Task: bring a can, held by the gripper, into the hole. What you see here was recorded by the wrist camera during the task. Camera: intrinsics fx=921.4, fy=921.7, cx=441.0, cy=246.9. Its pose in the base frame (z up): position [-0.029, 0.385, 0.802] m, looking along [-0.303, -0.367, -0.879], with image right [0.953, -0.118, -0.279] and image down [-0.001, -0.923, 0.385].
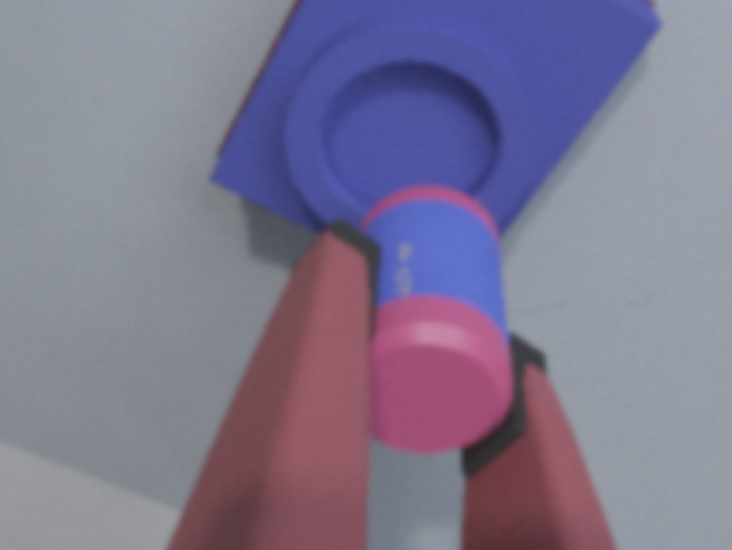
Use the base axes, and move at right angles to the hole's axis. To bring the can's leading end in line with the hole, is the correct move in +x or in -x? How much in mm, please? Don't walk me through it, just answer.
-x, 1.5 mm
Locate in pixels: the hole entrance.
(410, 148)
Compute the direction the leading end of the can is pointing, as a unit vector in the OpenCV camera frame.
[0.00, -0.55, 0.83]
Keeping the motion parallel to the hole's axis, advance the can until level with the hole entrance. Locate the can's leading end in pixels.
(429, 196)
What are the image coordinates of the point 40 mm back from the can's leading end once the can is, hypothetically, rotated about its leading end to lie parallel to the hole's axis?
(425, 398)
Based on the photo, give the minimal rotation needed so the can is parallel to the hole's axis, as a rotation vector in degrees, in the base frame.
[0, 0, 0]
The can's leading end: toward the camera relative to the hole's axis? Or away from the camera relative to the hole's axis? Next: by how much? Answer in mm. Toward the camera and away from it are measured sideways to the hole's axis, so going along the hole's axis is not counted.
away, 10.1 mm
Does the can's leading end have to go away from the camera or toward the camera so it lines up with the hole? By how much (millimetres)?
toward, 10.1 mm
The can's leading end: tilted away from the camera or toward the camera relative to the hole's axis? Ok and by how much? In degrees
0°
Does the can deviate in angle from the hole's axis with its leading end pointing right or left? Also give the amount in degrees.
0°
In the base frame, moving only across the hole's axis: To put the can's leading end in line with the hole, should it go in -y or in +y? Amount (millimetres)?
+y, 10.4 mm
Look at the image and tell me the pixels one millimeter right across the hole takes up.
5.4
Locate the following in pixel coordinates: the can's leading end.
(428, 241)
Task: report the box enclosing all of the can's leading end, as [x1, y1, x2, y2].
[370, 191, 486, 288]
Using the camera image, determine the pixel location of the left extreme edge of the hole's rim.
(322, 145)
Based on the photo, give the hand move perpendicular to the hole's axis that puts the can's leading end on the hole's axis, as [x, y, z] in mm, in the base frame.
[-1.5, 10.4, 2.7]
